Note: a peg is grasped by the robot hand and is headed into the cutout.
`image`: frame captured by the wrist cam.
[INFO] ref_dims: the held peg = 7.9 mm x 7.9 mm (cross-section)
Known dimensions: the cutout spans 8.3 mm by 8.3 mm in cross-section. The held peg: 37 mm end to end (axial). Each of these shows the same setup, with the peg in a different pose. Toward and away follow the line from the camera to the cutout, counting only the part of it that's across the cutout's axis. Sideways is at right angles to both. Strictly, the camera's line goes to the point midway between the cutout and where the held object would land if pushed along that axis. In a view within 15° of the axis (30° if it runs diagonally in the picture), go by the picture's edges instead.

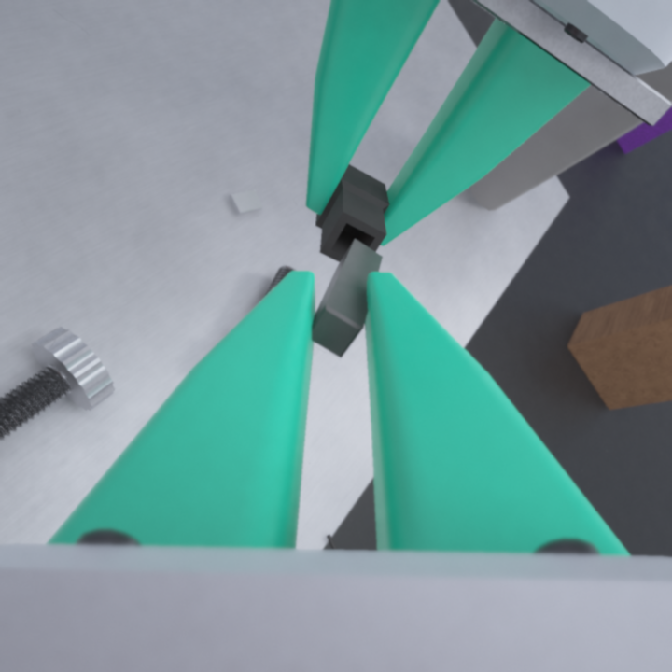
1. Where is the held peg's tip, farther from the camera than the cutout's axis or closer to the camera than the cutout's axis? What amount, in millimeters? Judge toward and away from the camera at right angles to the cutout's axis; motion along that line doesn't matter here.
1.3 mm farther

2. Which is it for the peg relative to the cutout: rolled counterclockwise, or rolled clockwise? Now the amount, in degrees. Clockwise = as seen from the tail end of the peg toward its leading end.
2° clockwise

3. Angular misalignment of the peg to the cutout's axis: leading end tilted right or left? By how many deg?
9° right

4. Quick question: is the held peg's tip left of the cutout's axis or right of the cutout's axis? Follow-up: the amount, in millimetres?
1.7 mm right

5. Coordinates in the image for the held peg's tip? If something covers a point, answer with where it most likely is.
(360, 259)

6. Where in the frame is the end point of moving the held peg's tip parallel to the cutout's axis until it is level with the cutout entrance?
(359, 248)

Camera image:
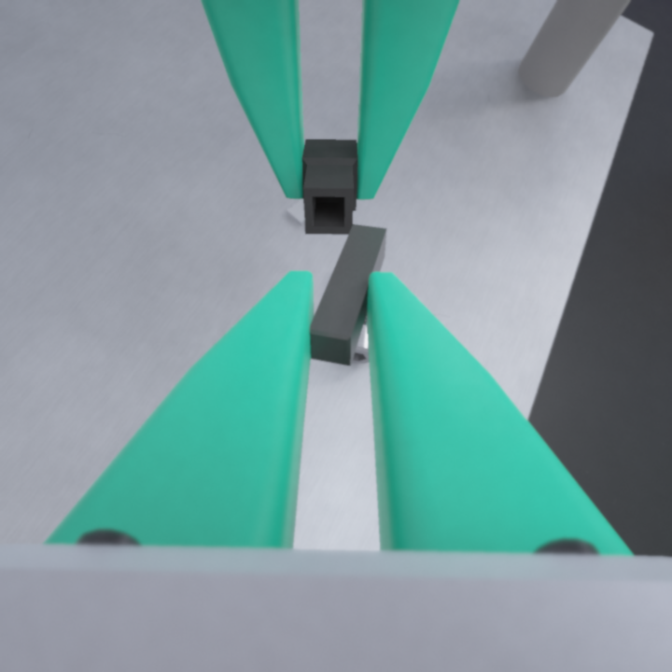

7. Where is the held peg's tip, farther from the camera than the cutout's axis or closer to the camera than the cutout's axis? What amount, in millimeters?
1.3 mm farther

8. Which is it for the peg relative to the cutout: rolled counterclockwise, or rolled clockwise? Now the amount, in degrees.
0°

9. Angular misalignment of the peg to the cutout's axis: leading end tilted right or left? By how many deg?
14° right

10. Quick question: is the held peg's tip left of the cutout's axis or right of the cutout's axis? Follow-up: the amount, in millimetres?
9.9 mm right

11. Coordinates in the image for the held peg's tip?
(369, 239)

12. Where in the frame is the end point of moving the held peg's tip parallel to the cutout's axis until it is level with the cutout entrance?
(367, 215)

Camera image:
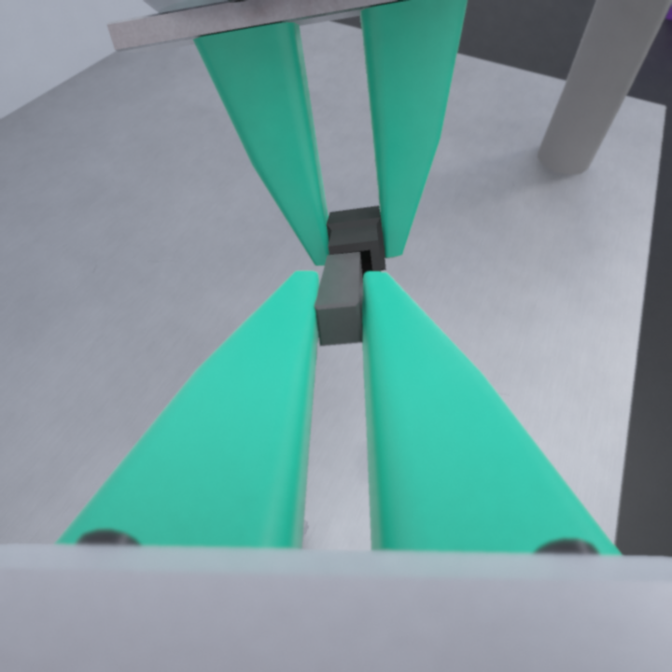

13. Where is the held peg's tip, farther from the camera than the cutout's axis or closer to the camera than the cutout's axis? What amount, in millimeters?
0.6 mm closer

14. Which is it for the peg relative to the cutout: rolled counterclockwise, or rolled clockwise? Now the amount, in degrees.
1° clockwise

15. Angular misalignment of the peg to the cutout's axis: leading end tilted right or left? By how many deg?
0°

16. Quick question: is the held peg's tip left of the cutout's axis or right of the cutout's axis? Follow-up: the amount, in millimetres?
2.6 mm left

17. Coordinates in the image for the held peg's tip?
(345, 268)

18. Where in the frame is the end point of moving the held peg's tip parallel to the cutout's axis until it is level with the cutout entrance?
(345, 264)

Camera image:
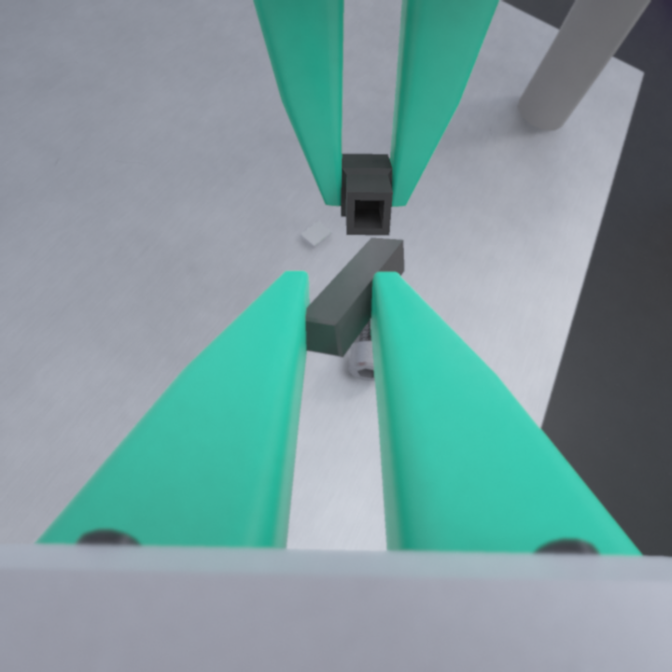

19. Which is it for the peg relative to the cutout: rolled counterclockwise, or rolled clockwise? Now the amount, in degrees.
7° counterclockwise

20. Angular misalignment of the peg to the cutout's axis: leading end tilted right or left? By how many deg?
24° right

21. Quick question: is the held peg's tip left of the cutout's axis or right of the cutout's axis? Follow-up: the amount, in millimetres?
3.4 mm right

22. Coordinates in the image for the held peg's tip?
(389, 253)

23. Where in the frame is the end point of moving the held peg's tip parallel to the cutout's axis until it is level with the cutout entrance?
(381, 214)

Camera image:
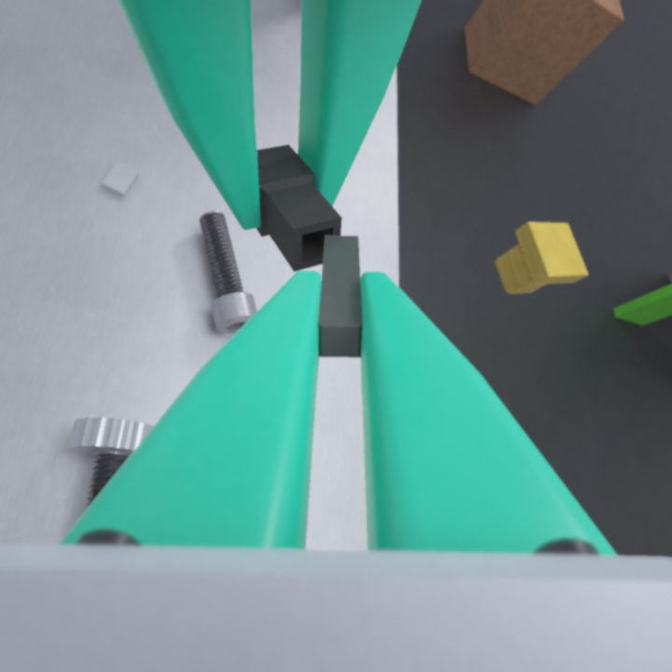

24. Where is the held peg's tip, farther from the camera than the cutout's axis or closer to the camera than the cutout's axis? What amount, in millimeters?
3.1 mm farther

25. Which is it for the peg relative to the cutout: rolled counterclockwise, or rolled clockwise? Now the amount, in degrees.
0°

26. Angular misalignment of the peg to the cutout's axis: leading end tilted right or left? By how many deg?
17° right

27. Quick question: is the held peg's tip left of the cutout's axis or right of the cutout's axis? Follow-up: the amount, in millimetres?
3.9 mm right

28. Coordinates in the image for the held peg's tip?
(341, 249)

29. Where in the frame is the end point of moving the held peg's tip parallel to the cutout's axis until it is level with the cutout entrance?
(335, 242)

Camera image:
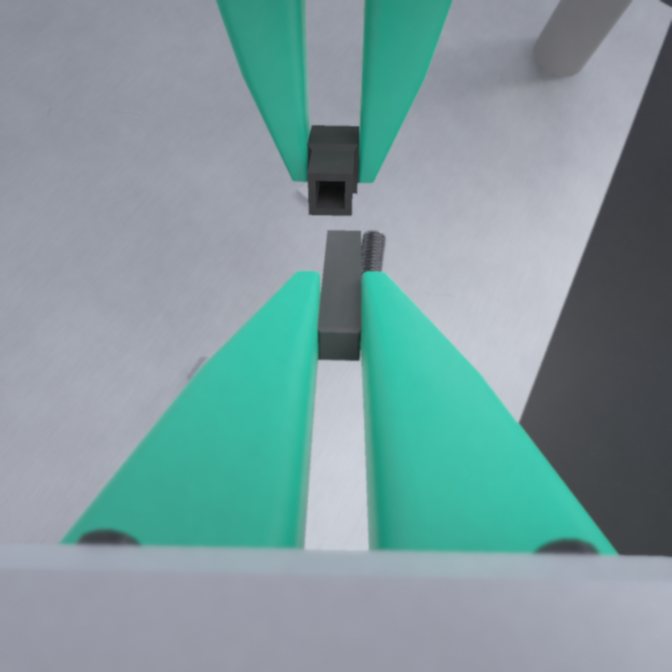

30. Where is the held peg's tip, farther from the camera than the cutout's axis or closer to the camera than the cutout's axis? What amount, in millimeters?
0.1 mm farther

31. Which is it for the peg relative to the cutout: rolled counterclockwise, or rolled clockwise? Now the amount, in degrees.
0°

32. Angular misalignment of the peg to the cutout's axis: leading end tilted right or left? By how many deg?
0°

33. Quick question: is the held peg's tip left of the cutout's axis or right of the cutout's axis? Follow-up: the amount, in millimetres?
4.5 mm right

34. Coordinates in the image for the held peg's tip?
(344, 244)

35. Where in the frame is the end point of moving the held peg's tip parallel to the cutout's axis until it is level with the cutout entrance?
(346, 196)

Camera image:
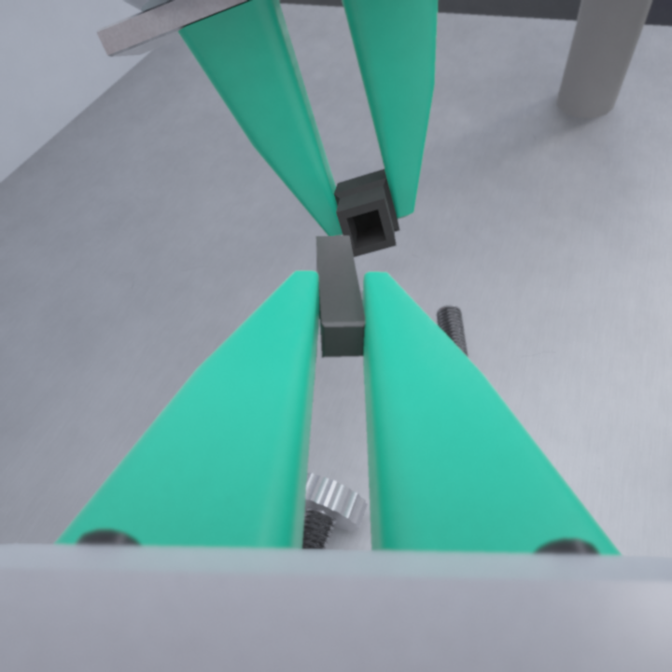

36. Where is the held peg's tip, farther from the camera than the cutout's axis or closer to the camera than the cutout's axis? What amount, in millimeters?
3.7 mm farther

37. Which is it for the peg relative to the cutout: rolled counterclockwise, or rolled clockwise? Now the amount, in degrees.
18° clockwise

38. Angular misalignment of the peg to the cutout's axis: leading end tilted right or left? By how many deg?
8° left

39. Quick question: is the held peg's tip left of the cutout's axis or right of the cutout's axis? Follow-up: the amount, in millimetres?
7.6 mm left

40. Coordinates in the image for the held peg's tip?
(332, 250)

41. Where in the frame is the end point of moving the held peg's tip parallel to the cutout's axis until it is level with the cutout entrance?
(335, 239)

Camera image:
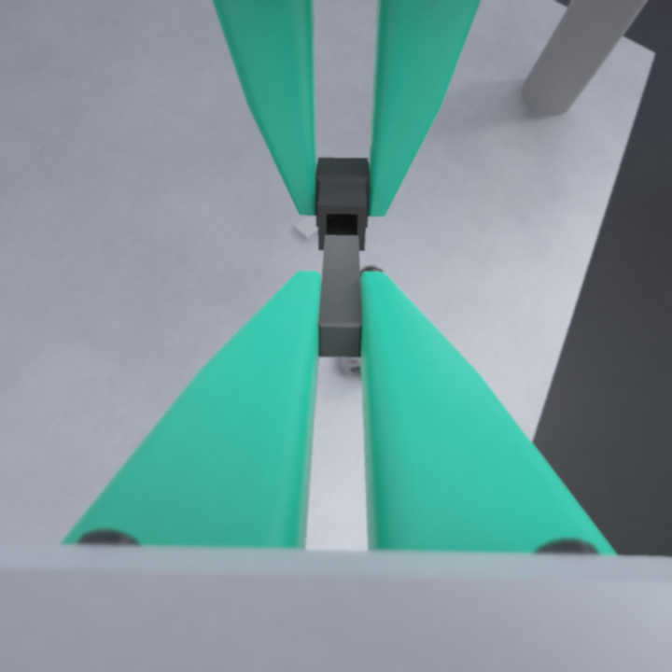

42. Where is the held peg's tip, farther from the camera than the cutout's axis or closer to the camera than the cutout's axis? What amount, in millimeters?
0.0 mm

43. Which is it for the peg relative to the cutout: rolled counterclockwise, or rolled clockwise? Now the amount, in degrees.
0°

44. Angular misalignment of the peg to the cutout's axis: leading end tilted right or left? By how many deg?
0°

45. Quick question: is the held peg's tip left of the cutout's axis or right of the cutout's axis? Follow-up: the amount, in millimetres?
0.0 mm

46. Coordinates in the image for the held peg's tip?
(341, 249)

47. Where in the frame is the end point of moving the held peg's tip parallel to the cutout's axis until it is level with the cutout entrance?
(341, 228)
